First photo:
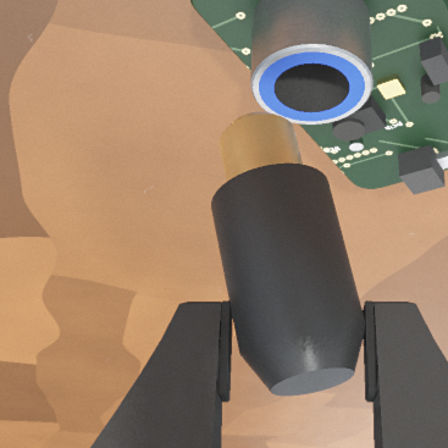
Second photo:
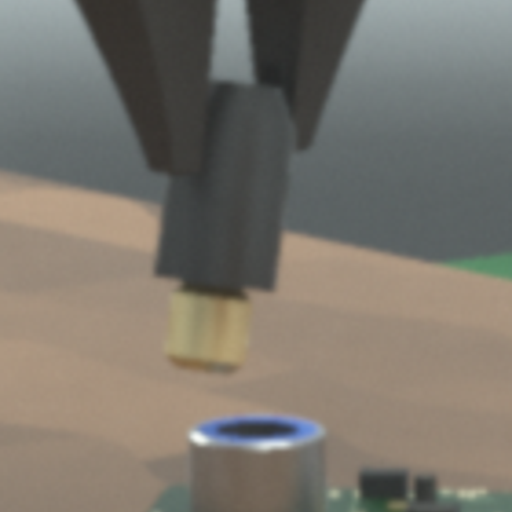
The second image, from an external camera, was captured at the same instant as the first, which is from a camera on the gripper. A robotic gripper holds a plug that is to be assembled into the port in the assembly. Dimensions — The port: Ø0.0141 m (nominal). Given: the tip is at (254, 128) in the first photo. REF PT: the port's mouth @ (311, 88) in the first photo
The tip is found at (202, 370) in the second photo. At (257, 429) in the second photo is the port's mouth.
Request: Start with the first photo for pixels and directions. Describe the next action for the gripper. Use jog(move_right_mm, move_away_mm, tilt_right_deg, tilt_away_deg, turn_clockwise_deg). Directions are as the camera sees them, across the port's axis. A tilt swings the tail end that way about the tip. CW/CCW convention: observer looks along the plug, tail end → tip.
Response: jog(10.2, 3.1, -12, 0, 0)
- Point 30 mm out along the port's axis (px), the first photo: (313, 233)
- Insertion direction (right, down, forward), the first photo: [0.00, -0.93, 0.36]
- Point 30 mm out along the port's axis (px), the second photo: (256, 248)
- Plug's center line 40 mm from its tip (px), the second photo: (234, 125)
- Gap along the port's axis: 11.1 mm
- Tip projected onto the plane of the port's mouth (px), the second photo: (203, 438)
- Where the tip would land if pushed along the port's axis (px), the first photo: (255, 76)
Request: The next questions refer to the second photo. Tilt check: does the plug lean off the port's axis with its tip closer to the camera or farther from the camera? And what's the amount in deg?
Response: Closer, 9 deg
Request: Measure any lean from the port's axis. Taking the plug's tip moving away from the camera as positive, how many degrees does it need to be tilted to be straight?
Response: 9°
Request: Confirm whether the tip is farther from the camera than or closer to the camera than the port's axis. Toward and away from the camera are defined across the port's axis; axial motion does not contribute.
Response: Closer
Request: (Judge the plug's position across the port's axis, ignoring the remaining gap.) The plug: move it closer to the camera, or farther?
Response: Farther
